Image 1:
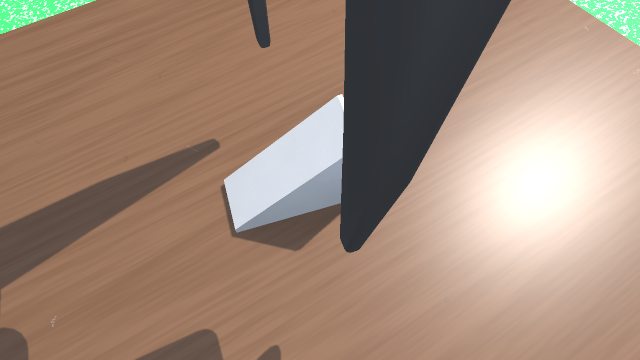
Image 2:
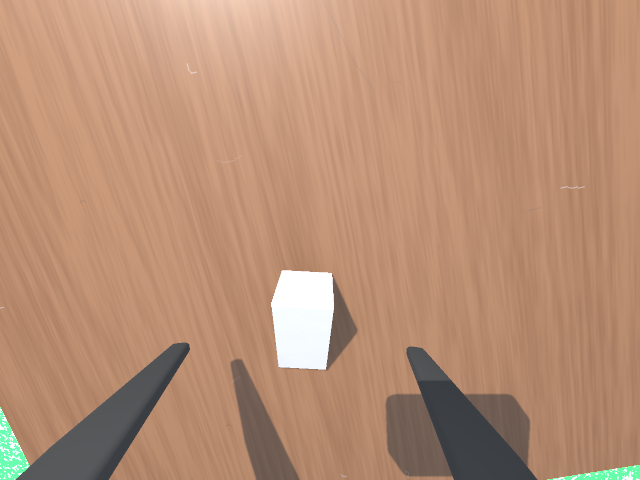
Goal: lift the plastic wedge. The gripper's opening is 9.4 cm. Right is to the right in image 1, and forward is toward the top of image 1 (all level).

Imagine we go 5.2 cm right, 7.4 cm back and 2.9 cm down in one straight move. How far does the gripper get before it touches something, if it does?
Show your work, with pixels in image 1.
Path of the gripper's tip: (300, 127) to (449, 346)
Height above the table: 4.2 cm to 1.3 cm
After 4.0 cm, a finger hits the plastic wedge at (313, 114).
Answer: About 4.0 cm
